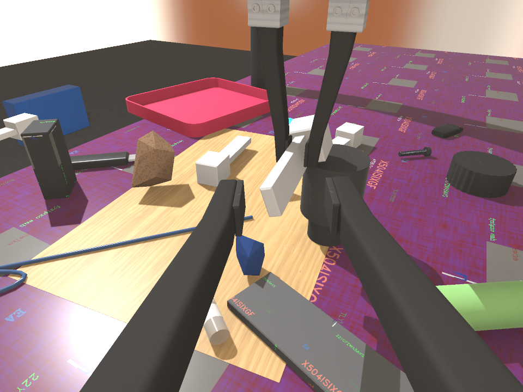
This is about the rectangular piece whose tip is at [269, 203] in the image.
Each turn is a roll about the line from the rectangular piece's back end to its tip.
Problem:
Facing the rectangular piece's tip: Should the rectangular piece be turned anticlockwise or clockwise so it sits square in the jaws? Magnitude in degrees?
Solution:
19° clockwise

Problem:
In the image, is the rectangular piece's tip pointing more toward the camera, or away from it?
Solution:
Toward

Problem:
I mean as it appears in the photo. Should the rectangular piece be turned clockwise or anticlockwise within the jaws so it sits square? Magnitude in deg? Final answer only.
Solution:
19° clockwise
